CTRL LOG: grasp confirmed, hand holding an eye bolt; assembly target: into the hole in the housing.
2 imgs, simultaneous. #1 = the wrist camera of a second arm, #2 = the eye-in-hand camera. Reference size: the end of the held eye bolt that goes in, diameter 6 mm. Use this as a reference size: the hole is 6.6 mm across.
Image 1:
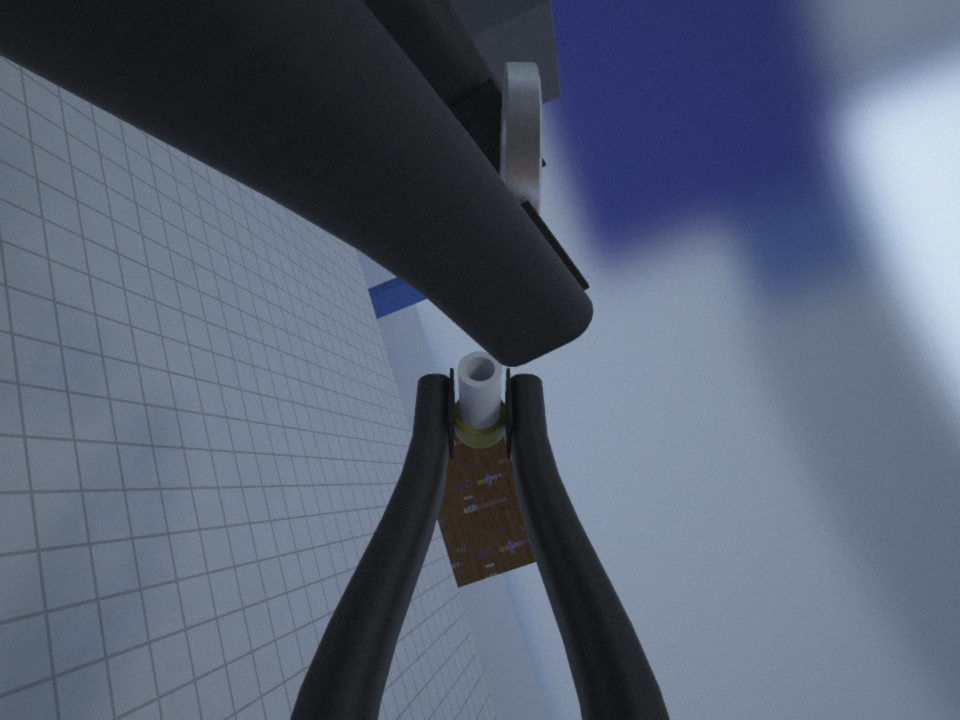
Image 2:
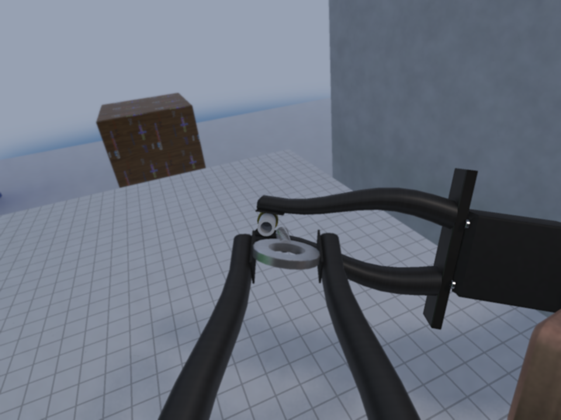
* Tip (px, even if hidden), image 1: (506, 326)
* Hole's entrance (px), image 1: (479, 368)
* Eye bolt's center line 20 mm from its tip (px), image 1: (512, 243)
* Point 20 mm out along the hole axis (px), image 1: (479, 306)
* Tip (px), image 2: (281, 232)
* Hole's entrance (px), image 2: (266, 227)
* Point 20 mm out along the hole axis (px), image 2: (263, 237)
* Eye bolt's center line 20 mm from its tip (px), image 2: (284, 244)
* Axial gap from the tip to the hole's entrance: 24 mm
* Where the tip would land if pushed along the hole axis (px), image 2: (282, 221)
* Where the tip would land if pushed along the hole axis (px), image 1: (501, 401)
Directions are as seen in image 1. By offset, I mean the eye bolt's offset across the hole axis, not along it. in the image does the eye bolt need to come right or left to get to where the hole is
left
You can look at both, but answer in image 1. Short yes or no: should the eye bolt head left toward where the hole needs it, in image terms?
Yes
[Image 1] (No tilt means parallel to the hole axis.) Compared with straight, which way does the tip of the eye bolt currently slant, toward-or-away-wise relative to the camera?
Away from the camera
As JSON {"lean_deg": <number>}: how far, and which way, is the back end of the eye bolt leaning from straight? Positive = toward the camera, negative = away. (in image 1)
{"lean_deg": 3}
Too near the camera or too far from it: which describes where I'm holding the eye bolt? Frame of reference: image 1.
Too near the camera.
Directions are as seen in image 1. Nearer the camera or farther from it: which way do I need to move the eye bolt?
Farther from it.
